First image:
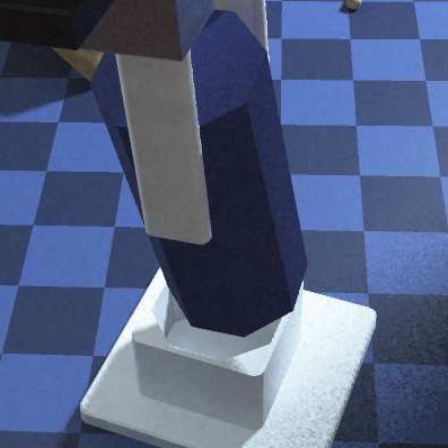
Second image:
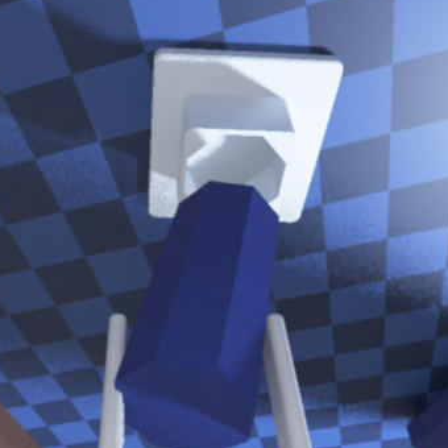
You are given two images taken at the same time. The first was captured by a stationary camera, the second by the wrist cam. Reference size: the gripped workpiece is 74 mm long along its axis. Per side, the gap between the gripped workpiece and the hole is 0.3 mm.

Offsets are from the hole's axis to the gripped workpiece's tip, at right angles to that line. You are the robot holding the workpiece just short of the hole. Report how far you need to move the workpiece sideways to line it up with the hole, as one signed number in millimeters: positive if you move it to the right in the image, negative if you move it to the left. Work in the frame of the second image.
+4 mm
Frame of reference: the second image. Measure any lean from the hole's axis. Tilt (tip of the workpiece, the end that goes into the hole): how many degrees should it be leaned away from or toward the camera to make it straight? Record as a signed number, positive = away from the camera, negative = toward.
-7.1°
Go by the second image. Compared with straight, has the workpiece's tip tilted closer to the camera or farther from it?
Farther from the camera.
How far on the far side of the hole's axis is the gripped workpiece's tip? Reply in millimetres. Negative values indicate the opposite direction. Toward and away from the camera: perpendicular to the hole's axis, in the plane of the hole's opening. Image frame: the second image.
5
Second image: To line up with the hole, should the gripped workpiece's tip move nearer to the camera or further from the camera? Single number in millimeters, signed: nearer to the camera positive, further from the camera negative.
5
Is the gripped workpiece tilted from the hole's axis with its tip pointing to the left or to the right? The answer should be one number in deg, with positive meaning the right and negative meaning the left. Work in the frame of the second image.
11.3
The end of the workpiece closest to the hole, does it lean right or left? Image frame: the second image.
It leans right.
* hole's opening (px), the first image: (219, 307)
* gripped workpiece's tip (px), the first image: (237, 275)
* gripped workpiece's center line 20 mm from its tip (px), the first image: (223, 228)
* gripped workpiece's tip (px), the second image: (226, 227)
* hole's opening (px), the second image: (234, 179)
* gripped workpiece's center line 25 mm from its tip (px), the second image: (214, 276)
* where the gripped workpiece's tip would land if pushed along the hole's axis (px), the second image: (222, 194)
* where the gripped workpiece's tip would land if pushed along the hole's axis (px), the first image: (238, 322)
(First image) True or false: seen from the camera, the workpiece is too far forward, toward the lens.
True
